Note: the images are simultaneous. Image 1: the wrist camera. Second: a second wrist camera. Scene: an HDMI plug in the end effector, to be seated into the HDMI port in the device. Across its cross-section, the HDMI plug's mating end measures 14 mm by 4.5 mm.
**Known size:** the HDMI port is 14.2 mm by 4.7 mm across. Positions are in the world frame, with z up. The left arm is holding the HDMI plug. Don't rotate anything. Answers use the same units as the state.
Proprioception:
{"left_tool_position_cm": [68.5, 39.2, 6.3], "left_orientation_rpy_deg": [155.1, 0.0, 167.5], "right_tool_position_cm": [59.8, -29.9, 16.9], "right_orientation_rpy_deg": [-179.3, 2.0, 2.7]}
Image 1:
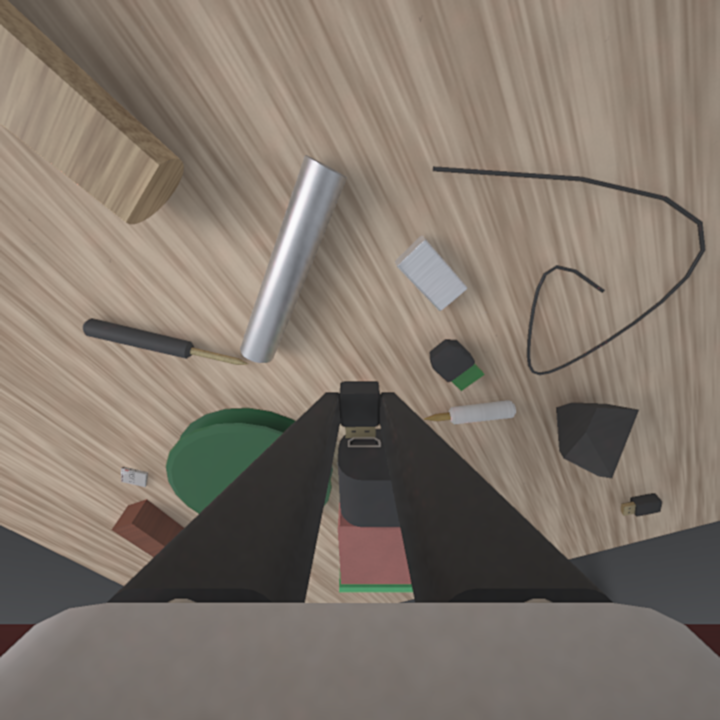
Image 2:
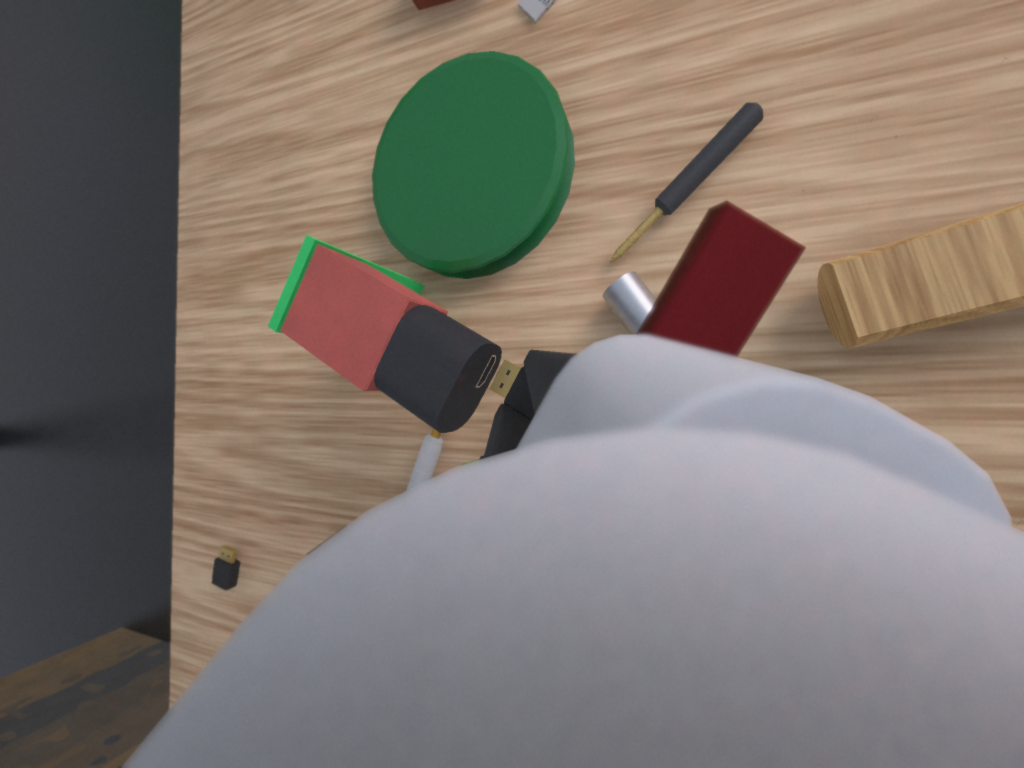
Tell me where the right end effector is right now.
[59.8, -29.9, 16.9]
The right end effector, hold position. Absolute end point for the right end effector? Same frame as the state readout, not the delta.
[59.8, -29.9, 16.9]
